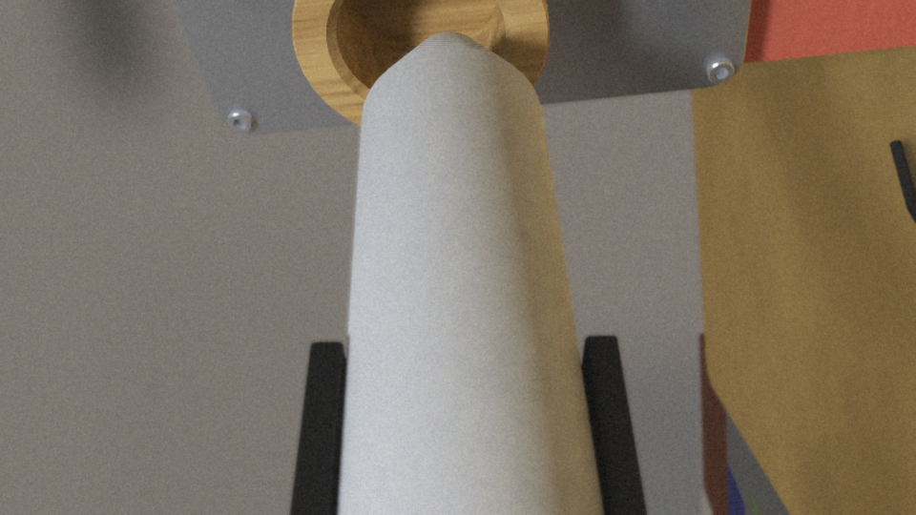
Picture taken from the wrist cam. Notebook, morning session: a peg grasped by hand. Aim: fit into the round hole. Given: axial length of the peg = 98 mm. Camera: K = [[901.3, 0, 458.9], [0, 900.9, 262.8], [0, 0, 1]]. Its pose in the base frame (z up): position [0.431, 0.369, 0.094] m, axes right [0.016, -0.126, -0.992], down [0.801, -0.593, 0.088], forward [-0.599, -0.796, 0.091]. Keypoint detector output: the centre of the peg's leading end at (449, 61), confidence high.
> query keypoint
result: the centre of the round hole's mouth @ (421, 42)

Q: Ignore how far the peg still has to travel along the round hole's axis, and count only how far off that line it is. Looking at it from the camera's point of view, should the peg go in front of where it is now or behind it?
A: behind
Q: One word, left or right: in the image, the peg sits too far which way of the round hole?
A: right
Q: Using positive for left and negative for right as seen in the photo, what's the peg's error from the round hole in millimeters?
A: -5.3 mm
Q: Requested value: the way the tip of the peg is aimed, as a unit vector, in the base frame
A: [-0.99, -0.10, 0.03]
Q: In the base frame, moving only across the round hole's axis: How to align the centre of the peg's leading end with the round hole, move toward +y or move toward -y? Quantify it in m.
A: -y, 0.0003 m
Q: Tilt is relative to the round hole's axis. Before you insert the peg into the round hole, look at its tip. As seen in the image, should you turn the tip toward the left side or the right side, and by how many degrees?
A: The right side, 2 degrees
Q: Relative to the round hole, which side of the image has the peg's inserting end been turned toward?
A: Left
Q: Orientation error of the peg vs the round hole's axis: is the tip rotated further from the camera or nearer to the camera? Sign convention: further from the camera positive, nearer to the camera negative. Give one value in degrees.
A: 0
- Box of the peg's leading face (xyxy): [415, 31, 482, 89]
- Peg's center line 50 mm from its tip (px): (458, 262)
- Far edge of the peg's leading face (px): (447, 89)
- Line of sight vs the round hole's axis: 34 degrees
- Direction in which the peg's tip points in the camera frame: [-0.03, -0.73, 0.68]
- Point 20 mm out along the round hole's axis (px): (418, 107)
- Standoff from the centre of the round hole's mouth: 0.0076 m
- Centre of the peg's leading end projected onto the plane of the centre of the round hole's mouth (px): (449, 37)
